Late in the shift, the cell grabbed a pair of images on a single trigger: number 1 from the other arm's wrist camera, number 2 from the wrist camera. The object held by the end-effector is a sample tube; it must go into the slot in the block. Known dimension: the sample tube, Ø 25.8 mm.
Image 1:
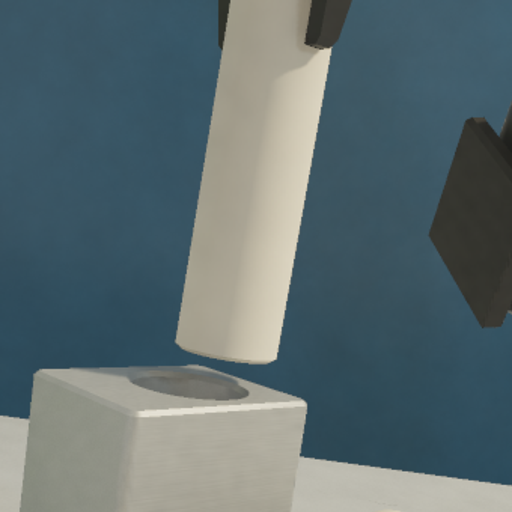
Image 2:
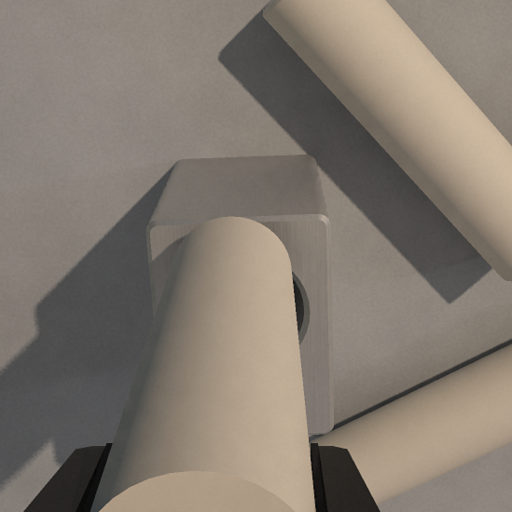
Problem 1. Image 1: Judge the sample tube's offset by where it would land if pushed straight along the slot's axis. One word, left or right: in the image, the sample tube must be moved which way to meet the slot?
left
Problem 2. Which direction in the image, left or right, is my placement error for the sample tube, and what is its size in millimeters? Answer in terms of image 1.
Right, 8.2 mm
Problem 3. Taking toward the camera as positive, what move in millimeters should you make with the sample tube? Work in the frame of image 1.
10.1 mm
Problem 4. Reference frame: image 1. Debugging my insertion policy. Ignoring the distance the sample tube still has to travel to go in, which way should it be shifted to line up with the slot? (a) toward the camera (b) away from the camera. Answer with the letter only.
a
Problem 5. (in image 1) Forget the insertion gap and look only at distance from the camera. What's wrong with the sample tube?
Too far from the camera.
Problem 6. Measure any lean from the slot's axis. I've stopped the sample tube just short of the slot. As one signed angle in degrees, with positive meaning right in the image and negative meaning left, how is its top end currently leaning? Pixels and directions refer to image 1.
2°
